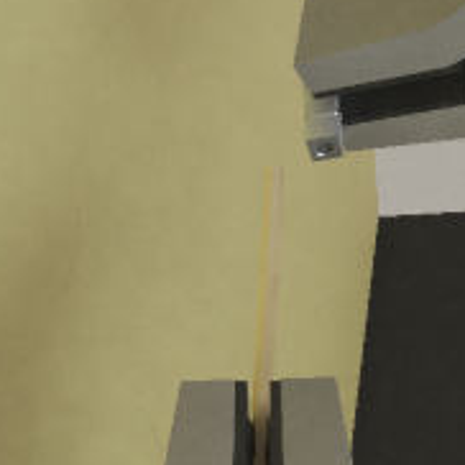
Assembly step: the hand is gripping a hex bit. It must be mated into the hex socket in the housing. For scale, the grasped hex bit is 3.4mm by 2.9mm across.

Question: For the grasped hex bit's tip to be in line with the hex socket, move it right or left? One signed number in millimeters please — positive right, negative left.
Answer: 9.8
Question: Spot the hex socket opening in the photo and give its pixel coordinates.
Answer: (324, 148)
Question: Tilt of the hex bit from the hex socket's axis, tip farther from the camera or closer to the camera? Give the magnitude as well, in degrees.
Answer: 0 degrees
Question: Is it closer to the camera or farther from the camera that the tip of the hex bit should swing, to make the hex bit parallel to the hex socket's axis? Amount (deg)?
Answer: 0 degrees
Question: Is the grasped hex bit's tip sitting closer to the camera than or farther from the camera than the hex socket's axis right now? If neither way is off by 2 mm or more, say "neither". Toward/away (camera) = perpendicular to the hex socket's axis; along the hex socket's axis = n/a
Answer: Closer
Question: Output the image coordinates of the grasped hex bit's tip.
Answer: (275, 169)
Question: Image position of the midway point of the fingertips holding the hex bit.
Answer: (260, 426)
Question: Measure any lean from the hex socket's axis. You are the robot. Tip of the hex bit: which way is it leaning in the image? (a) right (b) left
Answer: a
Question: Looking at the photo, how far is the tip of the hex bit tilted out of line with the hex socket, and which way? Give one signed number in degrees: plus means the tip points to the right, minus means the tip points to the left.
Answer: 4°
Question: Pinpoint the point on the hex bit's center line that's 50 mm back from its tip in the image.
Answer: (261, 420)
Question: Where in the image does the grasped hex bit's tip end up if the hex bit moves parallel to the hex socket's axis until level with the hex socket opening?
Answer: (274, 130)
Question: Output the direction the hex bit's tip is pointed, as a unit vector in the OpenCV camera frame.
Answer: [0.05, -0.90, 0.44]
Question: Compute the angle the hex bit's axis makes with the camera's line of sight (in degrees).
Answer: 54 degrees
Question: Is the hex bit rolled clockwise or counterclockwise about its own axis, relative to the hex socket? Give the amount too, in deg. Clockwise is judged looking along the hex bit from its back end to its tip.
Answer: Can't tell exactly from this view: probably between 1 degree clockwise and 56 degrees counterclockwise. I'd look again from closer, or from another side.
